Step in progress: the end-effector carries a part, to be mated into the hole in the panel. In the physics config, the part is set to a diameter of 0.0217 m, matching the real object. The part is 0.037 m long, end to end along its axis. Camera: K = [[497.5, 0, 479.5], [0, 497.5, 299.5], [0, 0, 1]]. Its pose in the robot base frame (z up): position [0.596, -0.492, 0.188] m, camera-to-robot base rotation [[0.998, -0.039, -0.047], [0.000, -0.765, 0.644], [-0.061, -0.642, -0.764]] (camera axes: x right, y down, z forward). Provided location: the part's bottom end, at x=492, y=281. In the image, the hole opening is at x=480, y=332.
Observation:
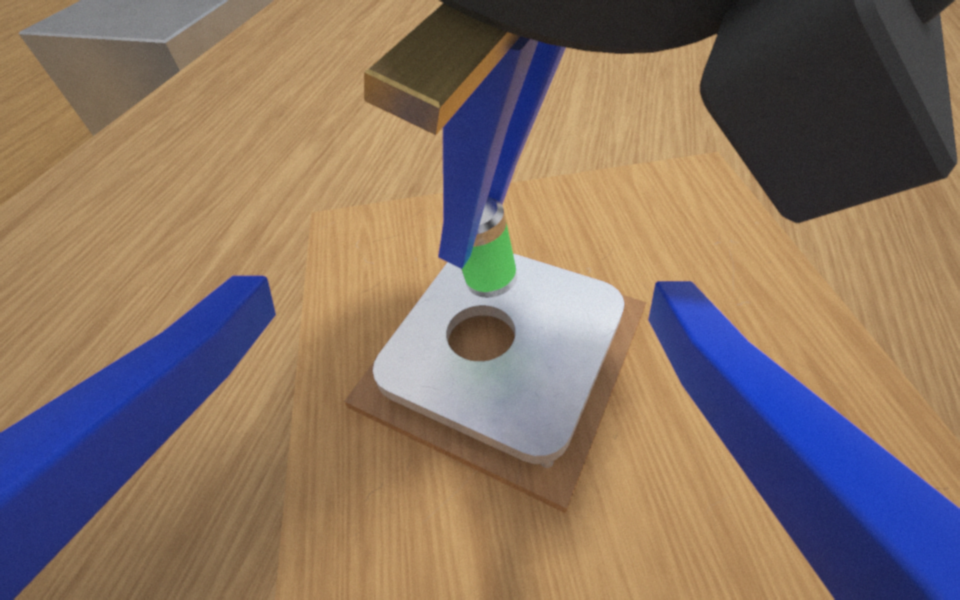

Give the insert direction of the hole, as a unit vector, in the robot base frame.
[0.00, 0.00, -1.00]
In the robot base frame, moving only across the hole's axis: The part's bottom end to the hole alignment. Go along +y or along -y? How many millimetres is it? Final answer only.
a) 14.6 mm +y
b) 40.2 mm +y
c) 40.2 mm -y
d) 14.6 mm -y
d
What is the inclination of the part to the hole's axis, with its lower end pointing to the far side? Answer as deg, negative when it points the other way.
-3
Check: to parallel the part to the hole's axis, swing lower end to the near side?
no
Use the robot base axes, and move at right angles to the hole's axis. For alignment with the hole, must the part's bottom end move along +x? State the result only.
no
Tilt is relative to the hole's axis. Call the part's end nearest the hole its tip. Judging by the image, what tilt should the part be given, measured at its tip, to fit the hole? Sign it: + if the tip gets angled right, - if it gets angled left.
-8°
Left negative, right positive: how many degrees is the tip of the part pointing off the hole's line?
8°
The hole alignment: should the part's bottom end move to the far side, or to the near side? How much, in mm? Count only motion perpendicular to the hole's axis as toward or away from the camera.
near side, 14.3 mm
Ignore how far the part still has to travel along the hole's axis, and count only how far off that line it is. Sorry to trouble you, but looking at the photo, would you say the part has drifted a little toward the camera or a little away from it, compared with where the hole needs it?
away
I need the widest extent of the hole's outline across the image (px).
70 px
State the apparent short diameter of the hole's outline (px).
56 px
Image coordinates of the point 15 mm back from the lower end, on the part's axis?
x=485, y=255
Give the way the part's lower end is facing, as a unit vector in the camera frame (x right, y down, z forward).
[0.20, 0.66, 0.73]
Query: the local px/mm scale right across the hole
2.4
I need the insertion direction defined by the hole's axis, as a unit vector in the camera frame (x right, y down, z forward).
[0.06, 0.64, 0.76]
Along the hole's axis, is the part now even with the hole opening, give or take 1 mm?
no
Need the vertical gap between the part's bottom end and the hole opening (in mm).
15.4 mm
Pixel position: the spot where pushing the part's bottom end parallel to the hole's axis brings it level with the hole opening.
x=494, y=304
